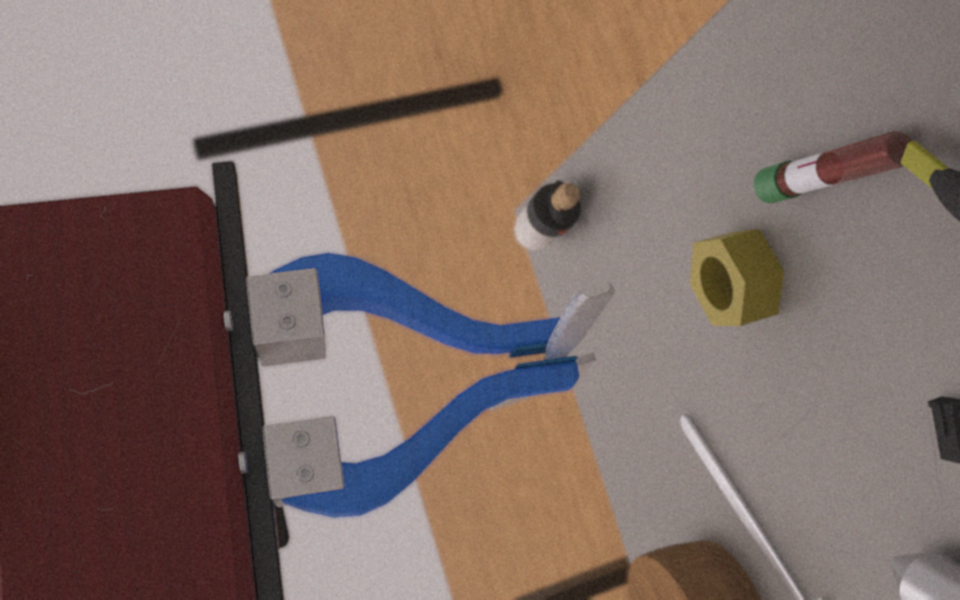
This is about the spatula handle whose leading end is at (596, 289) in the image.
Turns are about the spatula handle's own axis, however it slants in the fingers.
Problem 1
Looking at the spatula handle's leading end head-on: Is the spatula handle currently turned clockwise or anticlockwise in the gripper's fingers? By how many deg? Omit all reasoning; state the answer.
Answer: Anticlockwise, 10°
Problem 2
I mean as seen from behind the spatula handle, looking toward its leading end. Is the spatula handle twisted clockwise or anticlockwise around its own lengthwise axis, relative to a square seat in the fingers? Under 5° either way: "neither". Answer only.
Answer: Clockwise
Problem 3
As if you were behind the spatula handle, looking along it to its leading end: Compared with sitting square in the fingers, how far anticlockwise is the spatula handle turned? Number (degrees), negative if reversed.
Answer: -10
